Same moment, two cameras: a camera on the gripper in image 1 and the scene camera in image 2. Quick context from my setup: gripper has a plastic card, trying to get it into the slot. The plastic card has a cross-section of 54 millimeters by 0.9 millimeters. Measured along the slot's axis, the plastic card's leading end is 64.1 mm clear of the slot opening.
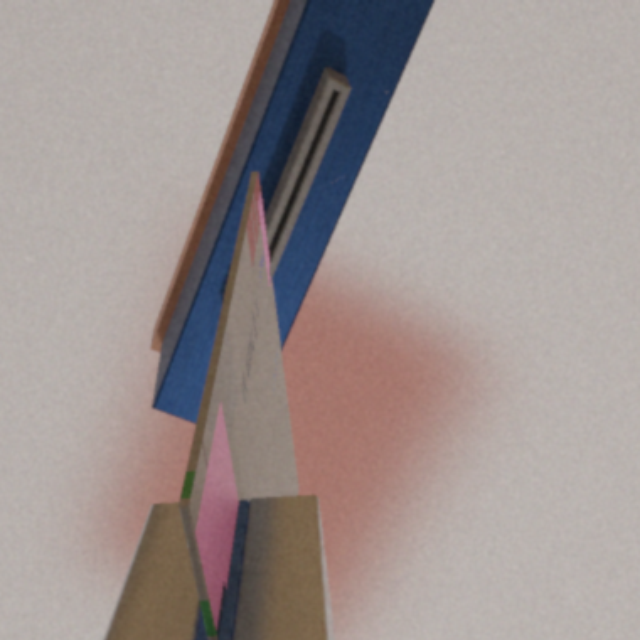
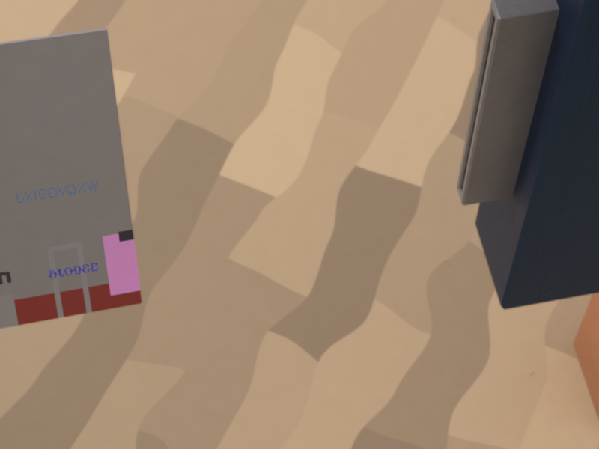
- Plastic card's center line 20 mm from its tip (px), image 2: (10, 191)
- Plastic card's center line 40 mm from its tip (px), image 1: (262, 479)

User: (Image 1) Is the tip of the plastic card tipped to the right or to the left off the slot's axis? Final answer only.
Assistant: Right

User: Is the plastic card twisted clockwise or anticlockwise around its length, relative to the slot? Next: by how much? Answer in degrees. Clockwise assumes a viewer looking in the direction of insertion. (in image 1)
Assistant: Anticlockwise, 29°

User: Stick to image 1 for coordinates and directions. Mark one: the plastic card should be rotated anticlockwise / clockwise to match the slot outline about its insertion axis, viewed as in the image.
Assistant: clockwise
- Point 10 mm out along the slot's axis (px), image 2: (421, 120)
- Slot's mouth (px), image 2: (475, 111)
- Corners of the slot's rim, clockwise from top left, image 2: (491, 16), (493, 22), (461, 191), (459, 186)

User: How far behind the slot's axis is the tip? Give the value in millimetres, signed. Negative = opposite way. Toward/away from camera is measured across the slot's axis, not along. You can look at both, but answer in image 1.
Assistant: +1

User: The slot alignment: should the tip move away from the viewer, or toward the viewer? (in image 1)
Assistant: Toward
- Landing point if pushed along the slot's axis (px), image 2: (479, 114)
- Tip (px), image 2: (125, 173)
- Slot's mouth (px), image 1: (284, 219)

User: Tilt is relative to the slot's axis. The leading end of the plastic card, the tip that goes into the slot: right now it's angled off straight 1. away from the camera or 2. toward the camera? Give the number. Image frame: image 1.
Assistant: 2

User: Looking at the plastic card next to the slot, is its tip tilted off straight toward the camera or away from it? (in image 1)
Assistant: Its tip is tilted off toward the camera.
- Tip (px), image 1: (277, 344)
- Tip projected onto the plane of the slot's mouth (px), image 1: (270, 224)
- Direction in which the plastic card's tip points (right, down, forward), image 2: [0.97, -0.17, 0.19]
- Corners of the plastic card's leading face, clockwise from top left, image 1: (253, 181), (259, 181), (298, 479), (292, 479)
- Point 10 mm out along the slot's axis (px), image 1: (285, 233)
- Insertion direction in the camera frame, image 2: [0.98, -0.17, 0.10]

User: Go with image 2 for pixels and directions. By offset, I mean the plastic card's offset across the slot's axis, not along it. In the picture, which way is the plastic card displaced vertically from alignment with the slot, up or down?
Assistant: Down

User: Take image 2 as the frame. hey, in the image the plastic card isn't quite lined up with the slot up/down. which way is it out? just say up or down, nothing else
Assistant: down

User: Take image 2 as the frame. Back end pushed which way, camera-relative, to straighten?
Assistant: Away from the camera.

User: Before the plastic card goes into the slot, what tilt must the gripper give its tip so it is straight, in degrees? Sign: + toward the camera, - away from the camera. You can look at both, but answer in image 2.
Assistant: +5°
